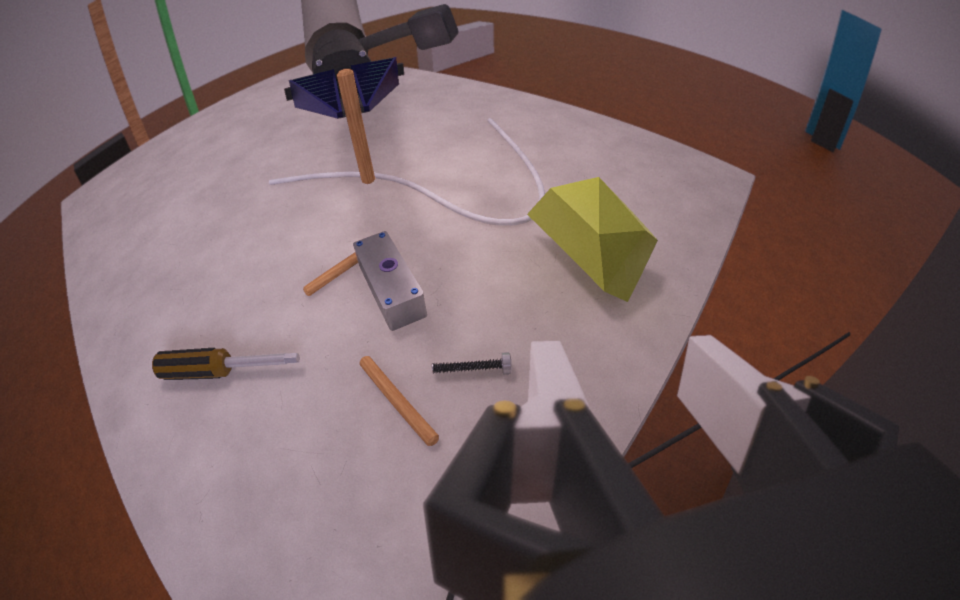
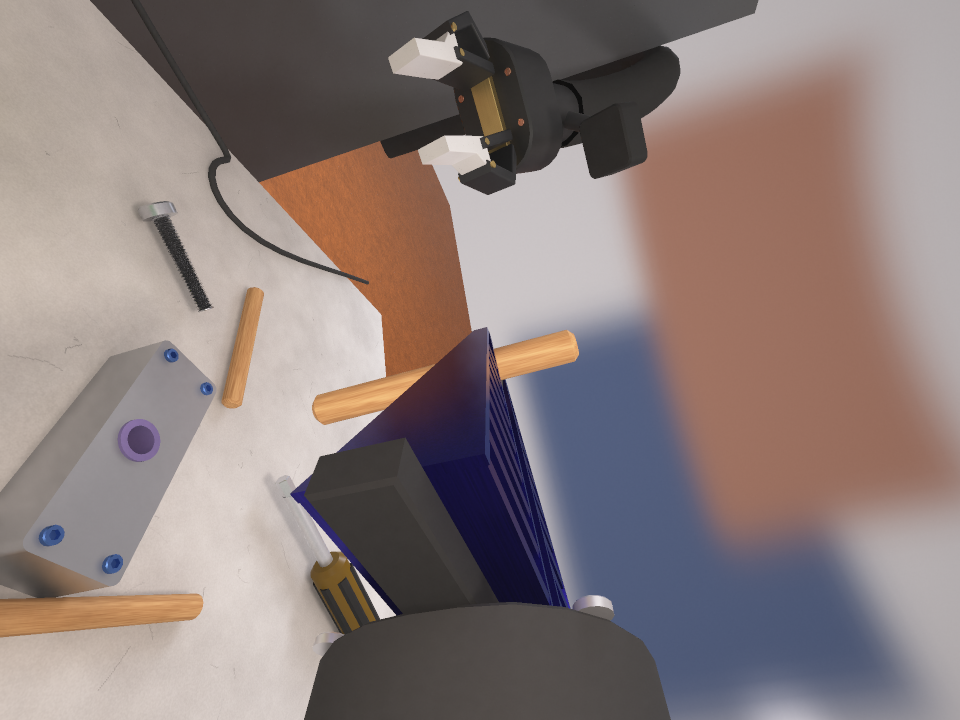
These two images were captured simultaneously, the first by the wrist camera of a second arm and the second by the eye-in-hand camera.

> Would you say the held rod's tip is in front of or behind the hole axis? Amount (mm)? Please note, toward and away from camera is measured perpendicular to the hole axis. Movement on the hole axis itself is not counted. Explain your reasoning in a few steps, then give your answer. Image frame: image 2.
Image 2: tip at [317, 410], hole at [141, 439]
Image 1: tip at [368, 181], hole at [388, 264]
Let g be the gap along the axis, d the offset away from image 2's camera, and s the offset downward in image 2
s ≈ 5.0 mm
In image 2 it looks 44.0 mm out along the axis: 0.69 g + 0.73 d - 0.01 s = 44.0
In image 1 it looks 59.2 mm out along the axis: 0.75 g - 0.56 d + 0.35 s = 59.2
Solving: g = 71.3 mm, d = -7.1 mm
=> 7.1 mm in front
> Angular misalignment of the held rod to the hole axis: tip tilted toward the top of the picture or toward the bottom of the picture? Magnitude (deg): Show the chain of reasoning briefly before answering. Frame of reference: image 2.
Tip at [317, 410]
50 mm back along its center line: [470, 371]
If it were straight, that would be at [469, 373]
The difference has a component of 1.3 px toward the top of the picture
At about 3.34 px/mm, that's 1.3 / 3.34 = 0.4 mm
Its back end leans asin(0.4 / 50) = 0° that way
=> 0°
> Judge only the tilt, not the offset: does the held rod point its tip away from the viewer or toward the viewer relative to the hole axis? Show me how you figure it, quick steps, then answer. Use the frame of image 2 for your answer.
If it were straight, the held rod would be seen about 60° from end-on
It's seen about 63° from end-on
Its back end leans 63 - 60 = 3° away from the viewer, so its tip points toward the viewer
=> Toward
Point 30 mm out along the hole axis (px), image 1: [381, 234]
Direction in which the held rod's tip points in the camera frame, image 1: [0.03, 0.63, 0.78]
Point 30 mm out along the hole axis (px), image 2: [215, 421]
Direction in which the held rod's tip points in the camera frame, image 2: [-0.96, 0.25, 0.10]
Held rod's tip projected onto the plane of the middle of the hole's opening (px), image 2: [126, 458]
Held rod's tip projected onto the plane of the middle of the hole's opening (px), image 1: [386, 257]
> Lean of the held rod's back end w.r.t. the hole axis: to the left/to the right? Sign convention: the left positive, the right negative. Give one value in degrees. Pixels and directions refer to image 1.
1
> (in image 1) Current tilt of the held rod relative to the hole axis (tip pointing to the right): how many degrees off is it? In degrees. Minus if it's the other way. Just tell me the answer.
1
